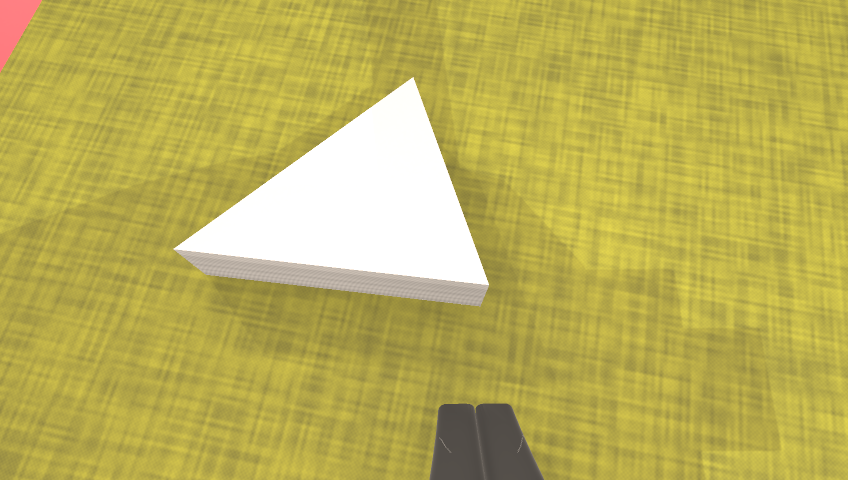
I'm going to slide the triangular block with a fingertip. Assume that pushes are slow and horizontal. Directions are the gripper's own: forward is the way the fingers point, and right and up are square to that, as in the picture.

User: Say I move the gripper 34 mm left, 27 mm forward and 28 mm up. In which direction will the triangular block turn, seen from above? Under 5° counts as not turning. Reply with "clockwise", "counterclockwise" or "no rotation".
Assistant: clockwise
